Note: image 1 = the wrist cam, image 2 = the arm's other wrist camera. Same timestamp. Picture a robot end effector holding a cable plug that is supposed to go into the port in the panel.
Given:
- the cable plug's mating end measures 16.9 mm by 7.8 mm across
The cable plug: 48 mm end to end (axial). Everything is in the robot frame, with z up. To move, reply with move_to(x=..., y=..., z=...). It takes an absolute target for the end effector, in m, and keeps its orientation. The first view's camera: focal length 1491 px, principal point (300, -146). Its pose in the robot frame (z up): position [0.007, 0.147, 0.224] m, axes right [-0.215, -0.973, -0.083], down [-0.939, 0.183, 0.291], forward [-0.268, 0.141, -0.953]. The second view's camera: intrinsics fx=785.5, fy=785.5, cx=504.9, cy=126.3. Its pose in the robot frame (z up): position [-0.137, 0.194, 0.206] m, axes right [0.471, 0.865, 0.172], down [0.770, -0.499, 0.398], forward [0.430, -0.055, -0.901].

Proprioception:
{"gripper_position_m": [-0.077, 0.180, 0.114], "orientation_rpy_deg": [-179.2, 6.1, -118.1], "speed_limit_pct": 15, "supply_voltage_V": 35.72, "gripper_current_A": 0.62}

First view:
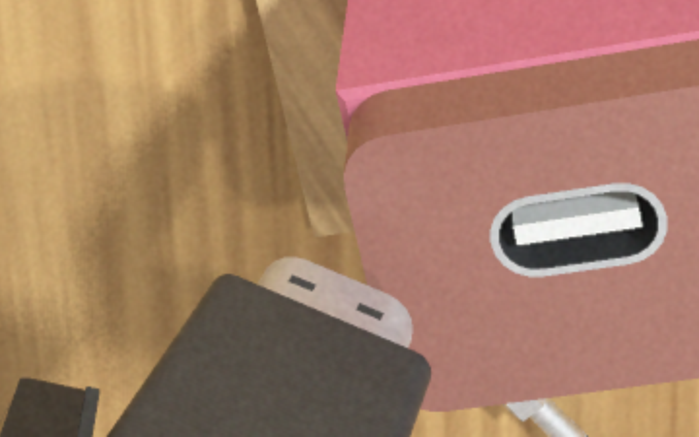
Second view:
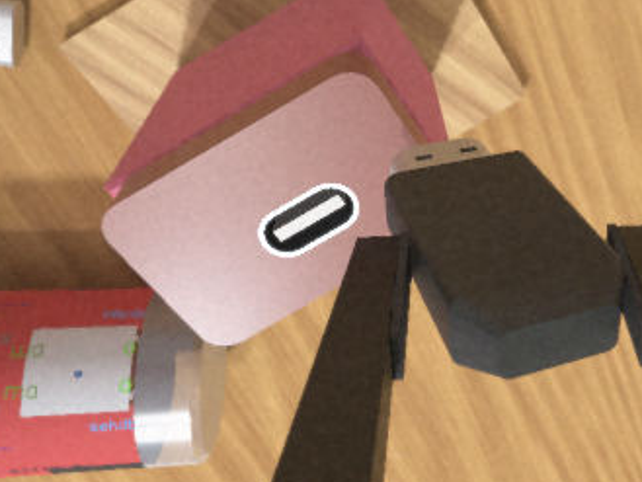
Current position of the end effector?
[-0.077, 0.180, 0.114]

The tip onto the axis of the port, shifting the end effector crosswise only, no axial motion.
move_to(x=-0.076, y=0.154, z=0.114)
